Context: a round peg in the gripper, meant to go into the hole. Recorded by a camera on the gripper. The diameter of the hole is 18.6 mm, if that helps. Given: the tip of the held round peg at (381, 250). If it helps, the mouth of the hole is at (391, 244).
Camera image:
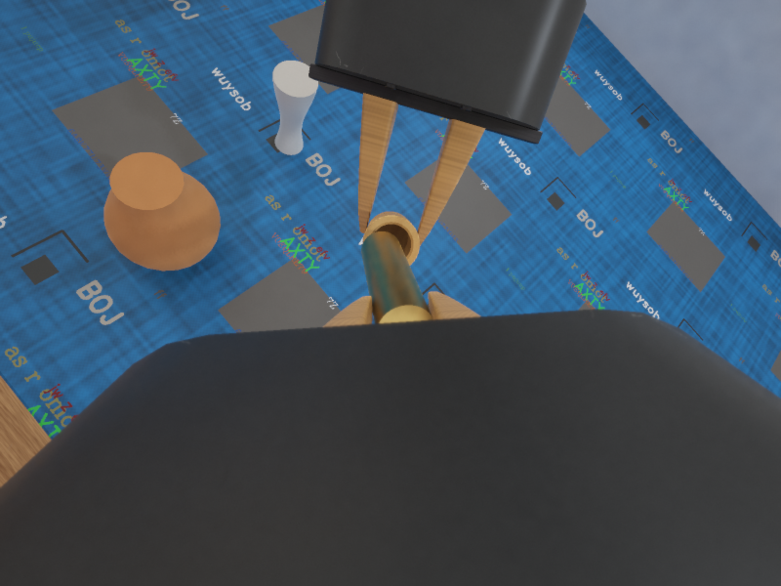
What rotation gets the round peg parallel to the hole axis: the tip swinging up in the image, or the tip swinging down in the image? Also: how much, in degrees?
down, 13°
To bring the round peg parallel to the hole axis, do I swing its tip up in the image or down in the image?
down
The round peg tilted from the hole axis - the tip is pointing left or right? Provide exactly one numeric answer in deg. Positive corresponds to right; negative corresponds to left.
-6
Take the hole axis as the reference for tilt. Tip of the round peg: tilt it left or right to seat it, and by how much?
Right by 6°
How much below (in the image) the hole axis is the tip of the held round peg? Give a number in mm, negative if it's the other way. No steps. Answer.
+2.2
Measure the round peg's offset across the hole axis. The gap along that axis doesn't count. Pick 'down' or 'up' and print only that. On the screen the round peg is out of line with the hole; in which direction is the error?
down
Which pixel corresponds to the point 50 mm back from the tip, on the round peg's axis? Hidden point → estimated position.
(396, 301)
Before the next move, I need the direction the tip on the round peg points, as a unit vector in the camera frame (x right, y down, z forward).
[-0.13, -0.44, 0.89]
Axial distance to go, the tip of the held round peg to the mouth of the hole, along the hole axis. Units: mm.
Unclear from nearly end-on: roughly 0 to 19 mm. A side view would settle it.
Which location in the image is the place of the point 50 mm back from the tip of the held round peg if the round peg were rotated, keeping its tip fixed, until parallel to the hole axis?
(380, 269)
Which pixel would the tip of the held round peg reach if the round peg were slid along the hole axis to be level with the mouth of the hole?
(381, 249)
